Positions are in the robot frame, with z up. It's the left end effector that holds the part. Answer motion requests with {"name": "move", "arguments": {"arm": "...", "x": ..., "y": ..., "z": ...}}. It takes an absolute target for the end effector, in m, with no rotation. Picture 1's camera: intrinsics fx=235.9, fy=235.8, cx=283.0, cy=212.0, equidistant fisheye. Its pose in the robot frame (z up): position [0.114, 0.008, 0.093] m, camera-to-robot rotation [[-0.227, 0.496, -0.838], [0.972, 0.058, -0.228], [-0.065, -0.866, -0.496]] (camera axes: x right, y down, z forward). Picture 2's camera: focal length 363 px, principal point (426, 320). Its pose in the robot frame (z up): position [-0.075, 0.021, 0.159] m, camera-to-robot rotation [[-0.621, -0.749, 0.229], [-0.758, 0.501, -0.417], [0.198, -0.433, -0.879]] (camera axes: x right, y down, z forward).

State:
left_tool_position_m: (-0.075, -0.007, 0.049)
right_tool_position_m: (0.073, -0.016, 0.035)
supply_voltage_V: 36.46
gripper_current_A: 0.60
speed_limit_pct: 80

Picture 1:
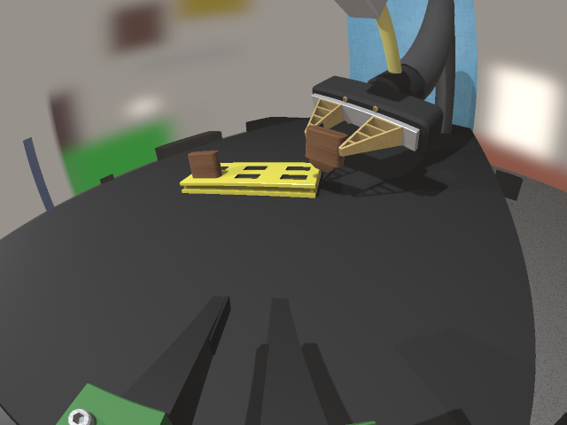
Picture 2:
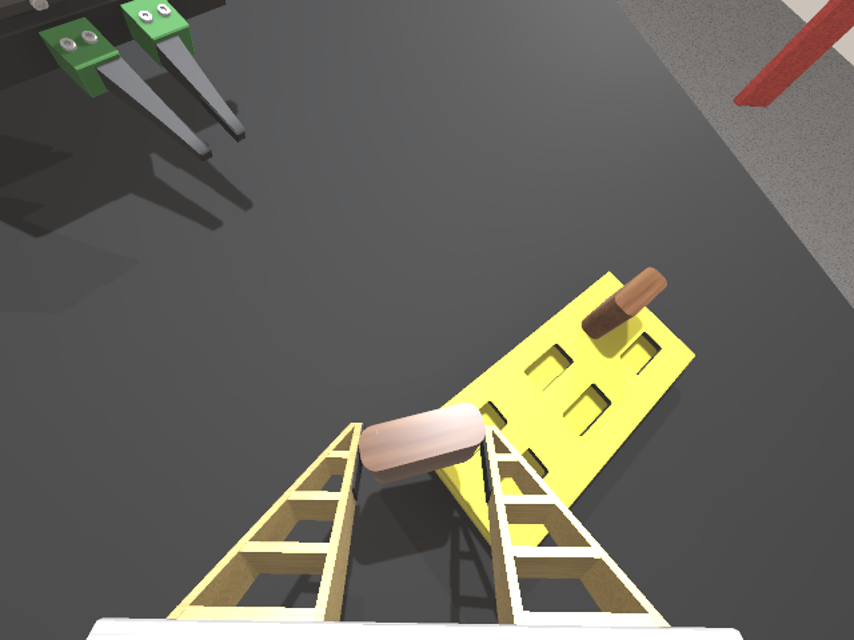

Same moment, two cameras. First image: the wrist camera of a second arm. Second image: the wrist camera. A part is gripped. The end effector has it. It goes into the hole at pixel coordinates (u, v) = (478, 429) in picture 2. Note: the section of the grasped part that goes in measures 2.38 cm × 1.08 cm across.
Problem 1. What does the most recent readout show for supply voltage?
36.46 V
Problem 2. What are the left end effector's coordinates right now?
(-0.075, -0.007, 0.049)
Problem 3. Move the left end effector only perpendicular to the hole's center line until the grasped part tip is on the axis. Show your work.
Now at (-0.075, -0.007, 0.049)
Move by (-0.006, -0.028, 0.000)
x: -0.075 - 0.006 = -0.081
y: -0.007 - 0.028 = -0.035
z: 0.049 + 0.000 = 0.049
So: {"name": "move", "arguments": {"arm": "left", "x": -0.081, "y": -0.035, "z": 0.049}}
